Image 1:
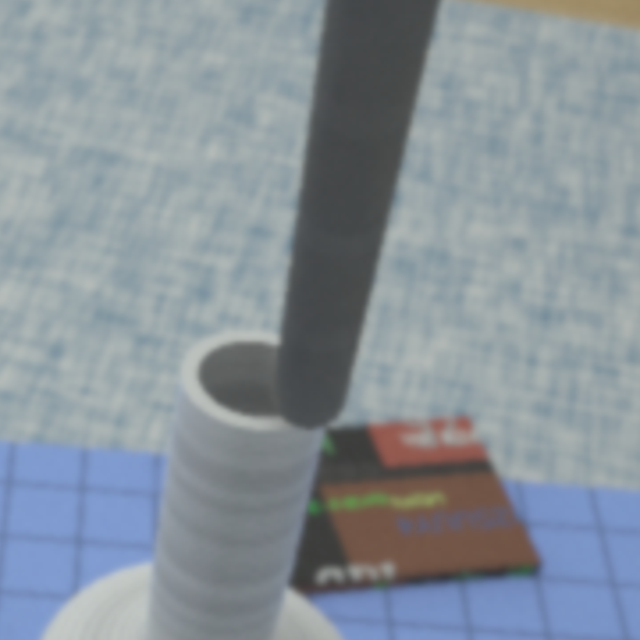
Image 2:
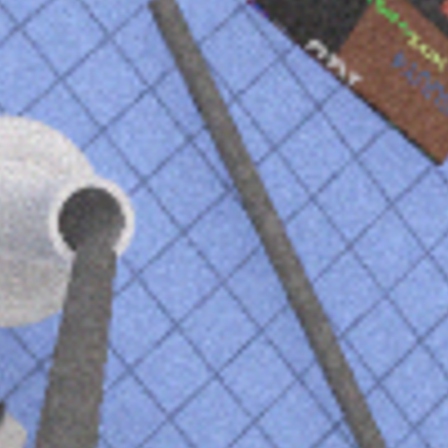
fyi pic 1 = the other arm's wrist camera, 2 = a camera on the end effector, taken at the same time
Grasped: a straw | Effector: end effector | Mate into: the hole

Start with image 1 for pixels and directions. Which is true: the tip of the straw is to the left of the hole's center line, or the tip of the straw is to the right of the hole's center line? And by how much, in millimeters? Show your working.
Leading end at (308, 395), hole at (256, 378)
Gap along the axis ≈ 1.3 mm
Pushed straight in, it lands at (306, 408)
Its miss has a component of 54.5 px to the right
Scale that way ≈ 12.96 px/mm
Offset = 54.5 / 12.96 = 4.2 mm
Answer: right, 4.2 mm

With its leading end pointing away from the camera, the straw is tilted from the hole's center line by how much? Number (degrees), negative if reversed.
24

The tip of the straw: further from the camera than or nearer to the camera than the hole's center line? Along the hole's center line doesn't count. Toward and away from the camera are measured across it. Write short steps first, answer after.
Image 1: leading end at (308, 395), hole at (256, 378)
Image 2: leading end at (95, 259), hole at (91, 221)
Let g be the gap along the axis, d the offset away from image 1's camera, and s the offset to the right in image 1
s ≈ 4.2 mm
In image 1 it looks -0.6 mm out along the axis: 0.77 g + 0.64 d - 0.01 s = -0.6
In image 2 it looks 0.5 mm out along the axis: 0.33 g + 0.81 d + 0.49 s = 0.5
Solving: g = 1.3 mm, d = -2.5 mm
Answer: nearer

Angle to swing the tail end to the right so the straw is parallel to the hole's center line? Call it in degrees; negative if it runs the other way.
1
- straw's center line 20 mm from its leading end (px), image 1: (334, 260)
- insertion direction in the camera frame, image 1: [-0.04, 0.68, 0.73]
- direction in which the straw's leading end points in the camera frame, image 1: [0.08, 0.35, 0.94]
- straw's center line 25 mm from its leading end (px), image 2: (88, 303)
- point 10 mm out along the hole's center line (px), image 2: (117, 222)
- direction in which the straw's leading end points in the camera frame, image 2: [0.02, -0.24, 0.97]
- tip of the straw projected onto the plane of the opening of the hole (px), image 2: (92, 258)

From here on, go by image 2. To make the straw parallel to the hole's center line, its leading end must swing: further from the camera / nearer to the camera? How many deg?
nearer, 21°

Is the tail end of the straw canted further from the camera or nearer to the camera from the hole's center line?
nearer
